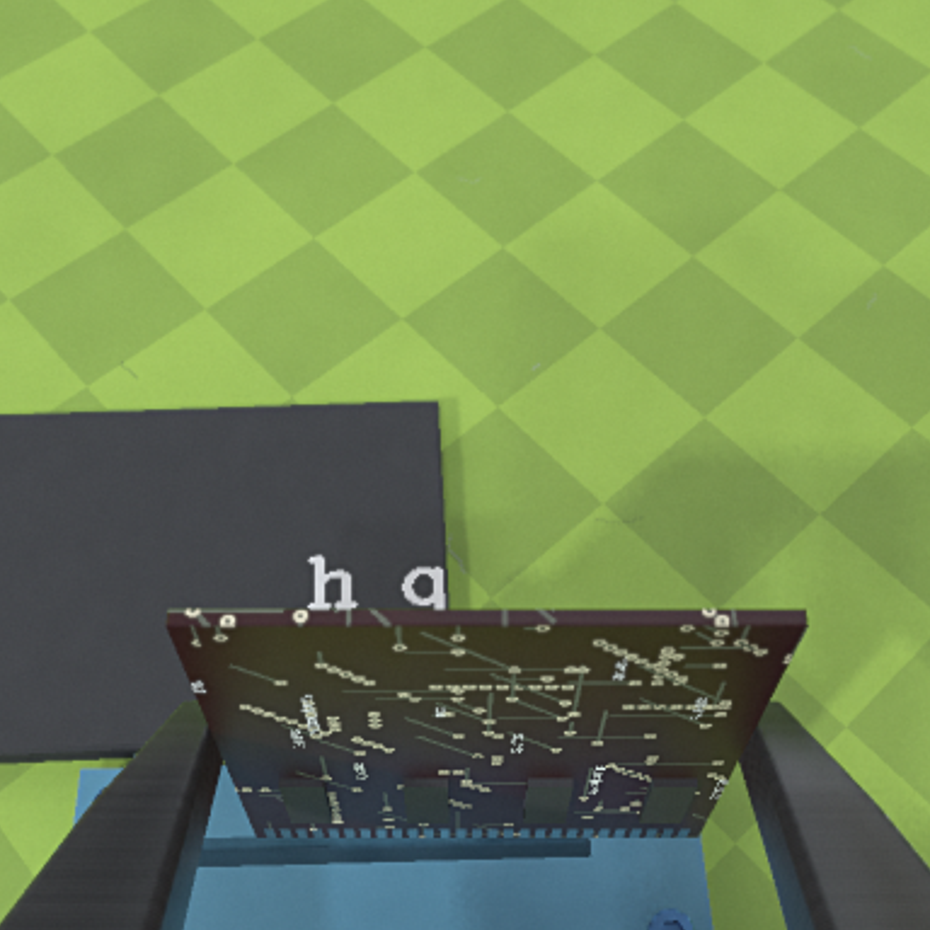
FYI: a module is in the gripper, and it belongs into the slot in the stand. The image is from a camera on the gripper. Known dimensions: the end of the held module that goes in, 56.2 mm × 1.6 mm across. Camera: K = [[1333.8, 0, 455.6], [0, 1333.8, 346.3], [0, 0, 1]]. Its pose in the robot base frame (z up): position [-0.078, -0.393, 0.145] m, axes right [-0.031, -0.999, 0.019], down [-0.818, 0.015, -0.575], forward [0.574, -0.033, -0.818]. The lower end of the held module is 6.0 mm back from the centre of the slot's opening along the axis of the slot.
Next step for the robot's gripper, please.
Move the module 14.1 mm to the left. Then slide it straight in.
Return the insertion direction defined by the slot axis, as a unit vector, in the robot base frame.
[0.00, 0.00, -1.00]
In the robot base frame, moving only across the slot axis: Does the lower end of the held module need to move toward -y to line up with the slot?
No
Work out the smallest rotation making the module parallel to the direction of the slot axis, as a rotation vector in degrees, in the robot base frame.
[1, -1, 0]
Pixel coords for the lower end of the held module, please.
(477, 831)
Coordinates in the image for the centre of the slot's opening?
(368, 848)
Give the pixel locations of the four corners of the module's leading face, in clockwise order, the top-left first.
(263, 825), (690, 825), (691, 838), (262, 838)
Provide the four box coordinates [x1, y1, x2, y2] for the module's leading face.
[262, 825, 691, 838]
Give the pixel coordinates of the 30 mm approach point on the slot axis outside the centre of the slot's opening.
(359, 776)
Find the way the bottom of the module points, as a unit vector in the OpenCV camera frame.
[0.00, 0.58, 0.81]
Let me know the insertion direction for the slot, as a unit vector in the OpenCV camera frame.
[-0.02, 0.57, 0.82]
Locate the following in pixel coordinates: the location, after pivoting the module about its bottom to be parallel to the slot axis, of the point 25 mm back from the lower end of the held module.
(484, 769)
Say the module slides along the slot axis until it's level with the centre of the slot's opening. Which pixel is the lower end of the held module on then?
(475, 844)
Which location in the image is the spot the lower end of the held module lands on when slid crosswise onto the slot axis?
(366, 835)
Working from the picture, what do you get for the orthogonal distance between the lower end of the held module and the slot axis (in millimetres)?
14.1
